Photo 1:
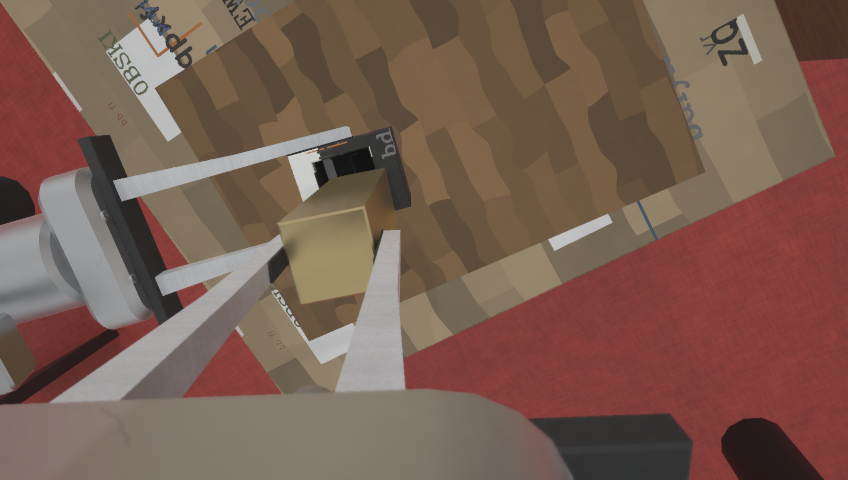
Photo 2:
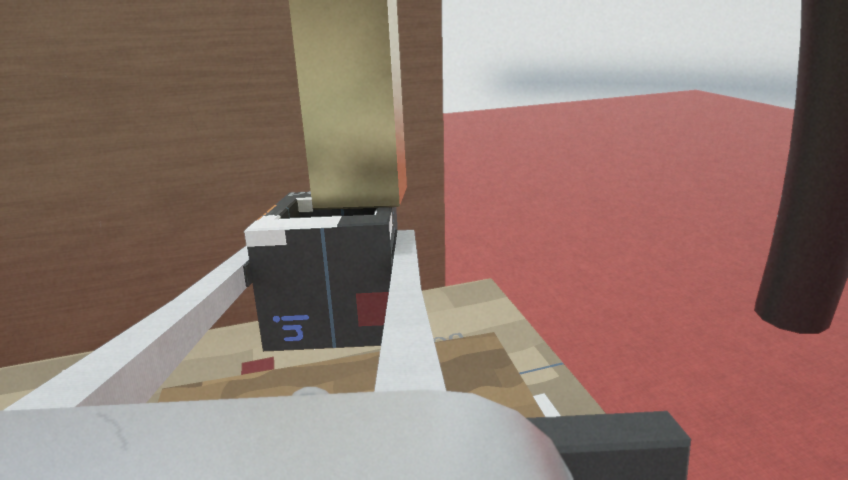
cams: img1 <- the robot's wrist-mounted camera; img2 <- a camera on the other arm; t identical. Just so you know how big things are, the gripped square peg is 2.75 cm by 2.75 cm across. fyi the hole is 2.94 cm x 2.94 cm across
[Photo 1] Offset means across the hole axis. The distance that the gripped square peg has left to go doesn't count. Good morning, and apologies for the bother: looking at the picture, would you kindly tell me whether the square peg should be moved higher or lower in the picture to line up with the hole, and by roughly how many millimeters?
Higher, by 7.9 mm
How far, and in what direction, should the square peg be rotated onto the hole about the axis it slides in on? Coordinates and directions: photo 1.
4 degrees counterclockwise
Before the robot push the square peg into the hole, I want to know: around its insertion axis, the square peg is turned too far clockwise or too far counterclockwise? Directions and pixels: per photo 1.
Too far clockwise
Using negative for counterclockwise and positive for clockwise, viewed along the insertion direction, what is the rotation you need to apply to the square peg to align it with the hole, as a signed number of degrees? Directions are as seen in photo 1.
-4°
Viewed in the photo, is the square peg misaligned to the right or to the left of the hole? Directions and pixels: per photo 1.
Right
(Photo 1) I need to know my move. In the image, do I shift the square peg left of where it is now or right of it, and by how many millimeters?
Left of it, 7.8 mm
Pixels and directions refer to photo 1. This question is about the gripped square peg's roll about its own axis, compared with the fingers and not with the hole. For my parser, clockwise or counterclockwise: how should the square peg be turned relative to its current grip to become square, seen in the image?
clockwise
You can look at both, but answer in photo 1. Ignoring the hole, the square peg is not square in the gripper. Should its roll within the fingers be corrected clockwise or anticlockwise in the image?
Clockwise
